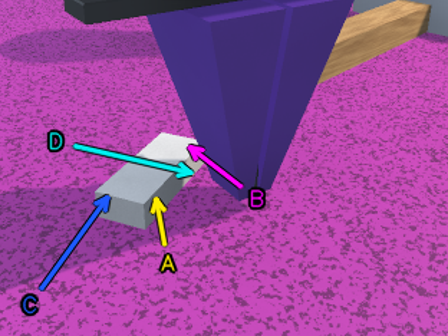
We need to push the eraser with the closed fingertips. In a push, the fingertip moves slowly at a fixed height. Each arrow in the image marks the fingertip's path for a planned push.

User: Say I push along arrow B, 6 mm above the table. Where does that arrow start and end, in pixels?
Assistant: From (240, 186) to (190, 147)

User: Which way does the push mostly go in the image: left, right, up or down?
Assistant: left

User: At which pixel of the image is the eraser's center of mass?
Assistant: (154, 176)

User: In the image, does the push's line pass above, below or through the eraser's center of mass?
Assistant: Above it

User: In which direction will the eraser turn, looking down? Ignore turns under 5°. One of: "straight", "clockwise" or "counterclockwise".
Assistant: counterclockwise
